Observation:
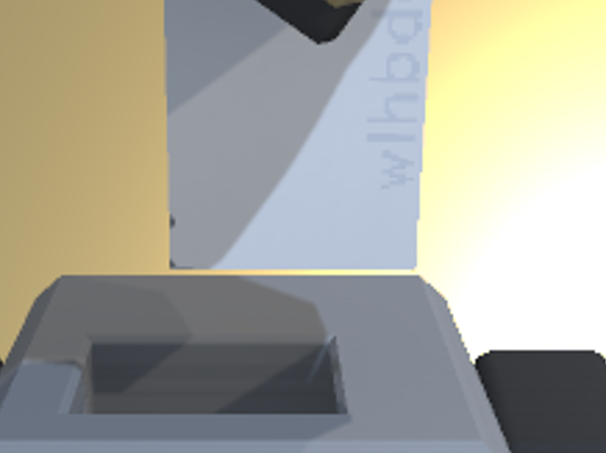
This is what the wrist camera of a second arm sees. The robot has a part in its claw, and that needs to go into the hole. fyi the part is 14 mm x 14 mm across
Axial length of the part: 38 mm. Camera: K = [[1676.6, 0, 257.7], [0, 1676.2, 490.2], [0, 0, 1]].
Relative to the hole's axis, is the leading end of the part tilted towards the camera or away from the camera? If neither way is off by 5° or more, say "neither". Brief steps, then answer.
If it were straight, the part would be seen about 78° from end-on
It's seen about 68° from end-on
Its rear end leans 78 - 68 = 10° towards the camera, so its leading end points away from the camera
Answer: Away

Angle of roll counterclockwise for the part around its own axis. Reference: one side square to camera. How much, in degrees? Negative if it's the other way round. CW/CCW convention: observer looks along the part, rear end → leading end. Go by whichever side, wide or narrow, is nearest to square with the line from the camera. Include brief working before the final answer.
Across its leading end, its midline runs from (175, 222) to (406, 223)
Square to the camera, that would run from (175, 221) to (407, 224)
So it's rolled about 1° counterclockwise
Answer: 1
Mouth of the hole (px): (206, 371)
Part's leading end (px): (291, 223)
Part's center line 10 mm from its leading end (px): (293, 60)
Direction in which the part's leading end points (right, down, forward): [0.00, 0.86, 0.52]
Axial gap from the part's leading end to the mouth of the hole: 9.2 mm
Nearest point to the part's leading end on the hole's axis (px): (204, 225)
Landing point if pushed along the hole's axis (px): (290, 368)
